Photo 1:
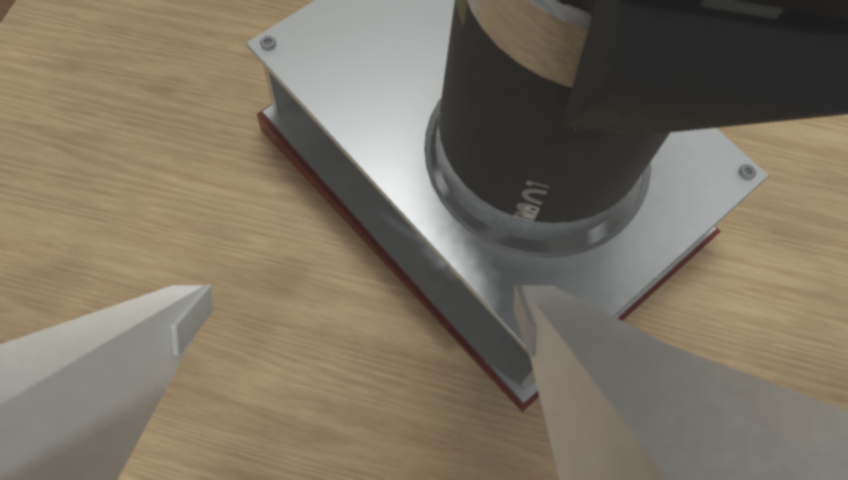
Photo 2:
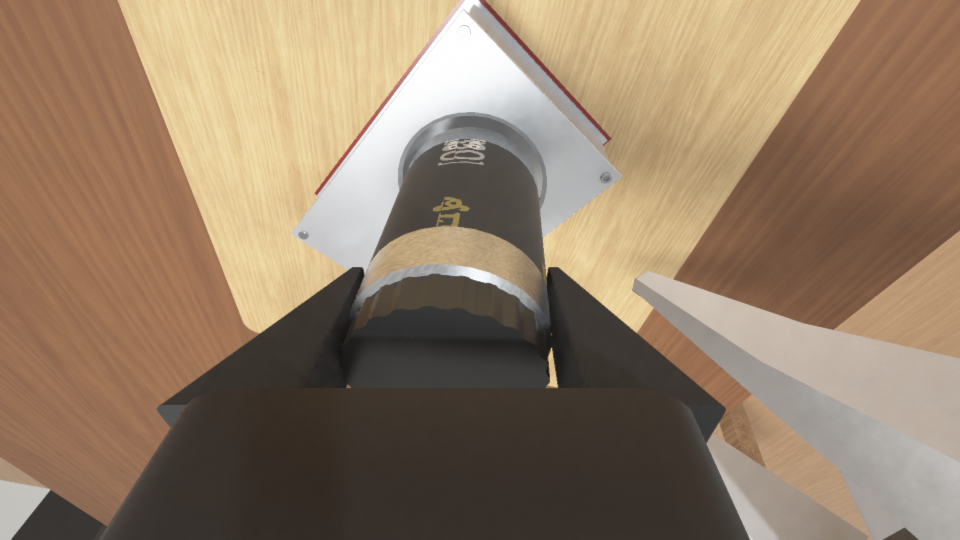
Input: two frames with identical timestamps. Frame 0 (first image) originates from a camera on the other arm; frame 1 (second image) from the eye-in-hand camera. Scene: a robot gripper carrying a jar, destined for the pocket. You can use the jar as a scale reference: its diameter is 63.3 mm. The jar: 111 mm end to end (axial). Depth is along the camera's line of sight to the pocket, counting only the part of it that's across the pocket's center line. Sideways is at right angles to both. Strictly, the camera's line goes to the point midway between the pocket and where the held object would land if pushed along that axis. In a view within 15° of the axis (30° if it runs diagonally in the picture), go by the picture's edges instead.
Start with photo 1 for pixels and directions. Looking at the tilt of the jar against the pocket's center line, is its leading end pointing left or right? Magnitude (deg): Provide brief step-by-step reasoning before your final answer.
Leading end at [534, 151]
50 mm back along its center line: [572, 54]
If it were straight, that would be at [572, 54]
The difference has a component of 0.0 px right
At about 3.93 px/mm, that's 0.0 / 3.93 = 0.0 mm
Its back end leans asin(0.0 / 50) = 0° that way
Answer: 0°
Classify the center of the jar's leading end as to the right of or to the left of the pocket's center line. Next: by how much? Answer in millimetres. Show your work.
Leading end at [534, 151], pocket at [538, 151]
Gap along the axis ≈ 0.1 mm
Pushed straight in, it lands at [534, 151]
Its miss has a component of 3.3 px left
Scale that way ≈ 3.17 px/mm
Offset = 3.3 / 3.17 = 1.0 mm
Answer: 1.0 mm left
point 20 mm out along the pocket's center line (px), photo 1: [551, 117]
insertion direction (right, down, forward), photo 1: [-0.06, 0.39, 0.92]
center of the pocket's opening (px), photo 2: [471, 186]
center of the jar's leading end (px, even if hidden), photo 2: [472, 189]
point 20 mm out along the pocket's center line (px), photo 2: [468, 208]
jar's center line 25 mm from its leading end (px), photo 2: [468, 217]
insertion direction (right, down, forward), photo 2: [0.06, -0.64, 0.76]
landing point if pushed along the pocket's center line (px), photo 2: [472, 188]
